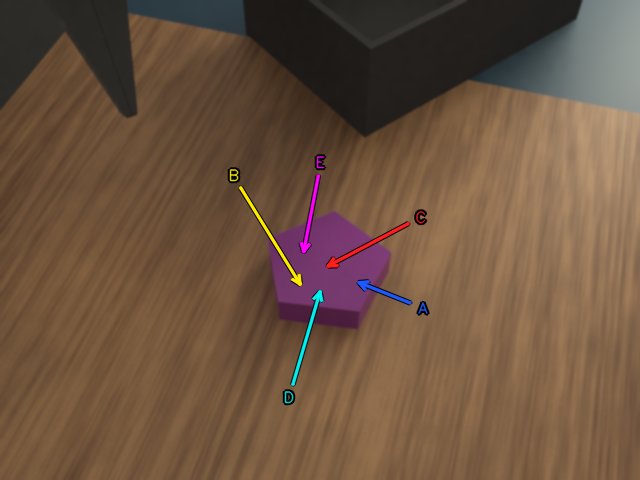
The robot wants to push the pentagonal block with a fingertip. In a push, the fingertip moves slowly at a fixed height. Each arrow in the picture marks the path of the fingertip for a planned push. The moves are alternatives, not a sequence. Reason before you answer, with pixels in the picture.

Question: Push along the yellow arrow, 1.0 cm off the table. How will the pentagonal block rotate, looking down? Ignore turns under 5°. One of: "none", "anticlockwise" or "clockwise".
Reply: Center of mass: [326, 270]
Path: [240, 187] to [300, 284]
Looking along the push, its line passes 1.5 cm right of the center of mass.
Pushing on the right turns it counterclockwise.
Answer: anticlockwise

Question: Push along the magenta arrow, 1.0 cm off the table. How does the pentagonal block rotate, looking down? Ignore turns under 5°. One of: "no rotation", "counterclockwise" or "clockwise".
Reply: Center of mass: [326, 270]
Path: [318, 175] to [303, 251]
Looking along the push, its line passes 1.1 cm right of the center of mass.
Pushing on the right turns it counterclockwise.
Answer: counterclockwise
